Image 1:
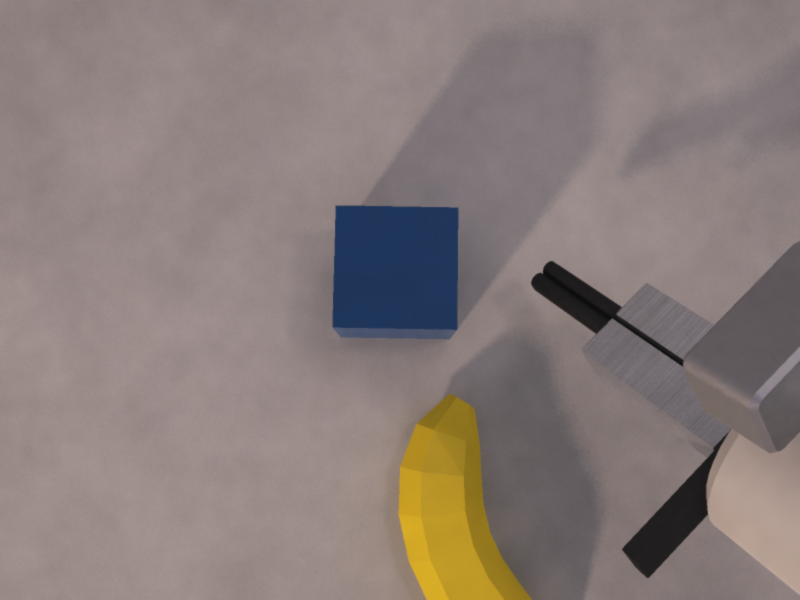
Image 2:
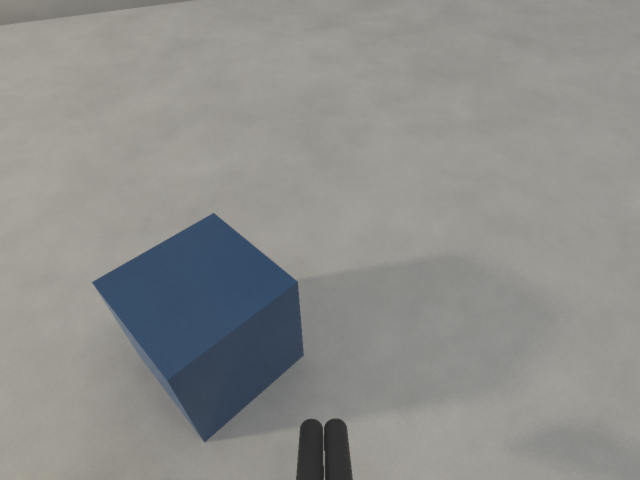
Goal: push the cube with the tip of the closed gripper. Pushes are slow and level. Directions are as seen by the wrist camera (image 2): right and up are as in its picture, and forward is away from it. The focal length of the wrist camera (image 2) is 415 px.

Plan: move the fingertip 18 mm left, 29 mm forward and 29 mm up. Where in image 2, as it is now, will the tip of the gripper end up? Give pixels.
(272, 312)

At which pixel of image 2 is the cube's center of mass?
(209, 322)

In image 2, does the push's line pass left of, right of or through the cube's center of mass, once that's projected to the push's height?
Right of it

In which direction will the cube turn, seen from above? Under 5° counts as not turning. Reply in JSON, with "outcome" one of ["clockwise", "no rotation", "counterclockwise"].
{"outcome": "counterclockwise"}
